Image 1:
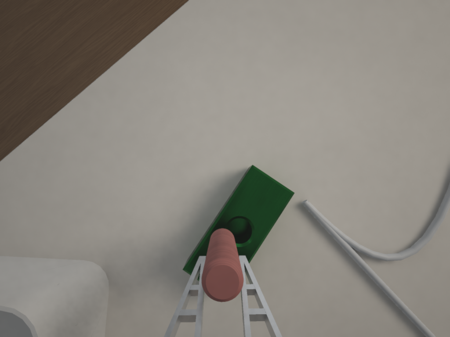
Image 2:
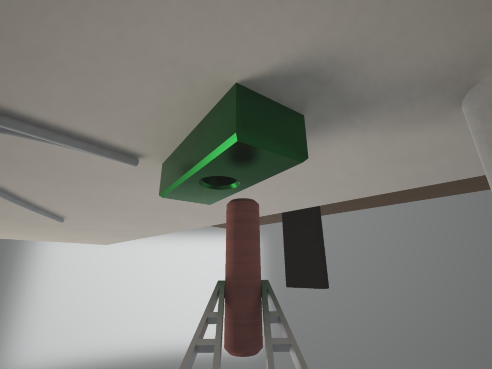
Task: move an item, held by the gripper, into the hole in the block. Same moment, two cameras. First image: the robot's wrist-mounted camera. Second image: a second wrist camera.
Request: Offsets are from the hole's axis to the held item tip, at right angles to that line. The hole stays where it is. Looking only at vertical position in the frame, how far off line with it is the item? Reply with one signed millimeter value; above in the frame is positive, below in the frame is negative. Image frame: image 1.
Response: -4 mm
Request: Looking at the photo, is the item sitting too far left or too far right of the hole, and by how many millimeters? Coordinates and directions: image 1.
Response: Too far left, 13 mm
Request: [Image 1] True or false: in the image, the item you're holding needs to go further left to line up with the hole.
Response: False
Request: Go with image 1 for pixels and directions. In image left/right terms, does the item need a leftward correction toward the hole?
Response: No
